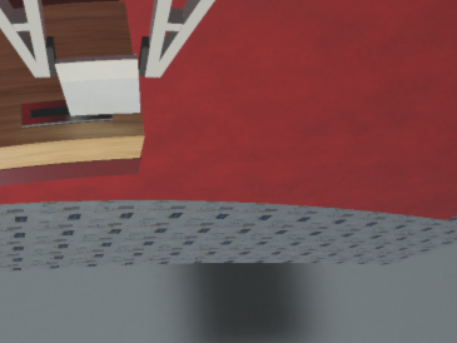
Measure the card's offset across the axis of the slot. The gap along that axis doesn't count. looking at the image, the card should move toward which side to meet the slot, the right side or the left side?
the left side
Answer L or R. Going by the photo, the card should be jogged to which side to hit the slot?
L
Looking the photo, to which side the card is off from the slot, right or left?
Right
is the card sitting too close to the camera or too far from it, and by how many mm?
too close to the camera, 2.2 mm
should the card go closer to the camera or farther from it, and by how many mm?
farther from the camera, 2.2 mm
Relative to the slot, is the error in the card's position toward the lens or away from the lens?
Toward the lens
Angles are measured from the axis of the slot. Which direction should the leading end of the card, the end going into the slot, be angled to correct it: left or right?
left
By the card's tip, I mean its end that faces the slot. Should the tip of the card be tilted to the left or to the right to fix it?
The tip should be tilted to the left.
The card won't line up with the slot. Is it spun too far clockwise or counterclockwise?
It's spun 5.0° too far clockwise.
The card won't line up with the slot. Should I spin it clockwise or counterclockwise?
Spin it 5.0° counterclockwise.
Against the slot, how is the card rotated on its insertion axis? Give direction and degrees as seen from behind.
Clockwise 5.0°
